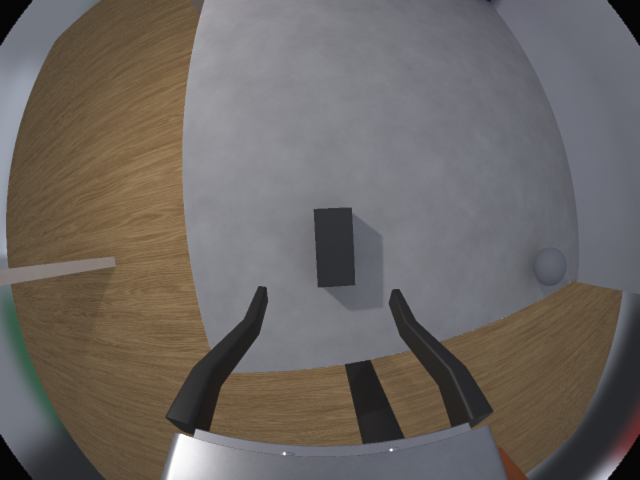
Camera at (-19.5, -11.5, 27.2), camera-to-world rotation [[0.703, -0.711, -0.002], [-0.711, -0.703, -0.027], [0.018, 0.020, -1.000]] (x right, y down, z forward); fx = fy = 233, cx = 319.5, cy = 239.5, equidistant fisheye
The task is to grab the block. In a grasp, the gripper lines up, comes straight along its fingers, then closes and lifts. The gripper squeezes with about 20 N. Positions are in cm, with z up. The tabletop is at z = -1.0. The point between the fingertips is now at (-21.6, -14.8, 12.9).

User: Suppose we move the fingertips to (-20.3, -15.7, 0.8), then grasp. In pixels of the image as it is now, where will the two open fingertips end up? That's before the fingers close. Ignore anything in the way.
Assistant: (302, 264) and (370, 266)

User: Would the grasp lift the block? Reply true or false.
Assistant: true

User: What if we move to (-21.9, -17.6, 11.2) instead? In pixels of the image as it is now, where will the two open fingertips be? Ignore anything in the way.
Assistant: (298, 318) and (403, 317)

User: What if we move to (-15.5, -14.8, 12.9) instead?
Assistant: (335, 225) and (448, 230)
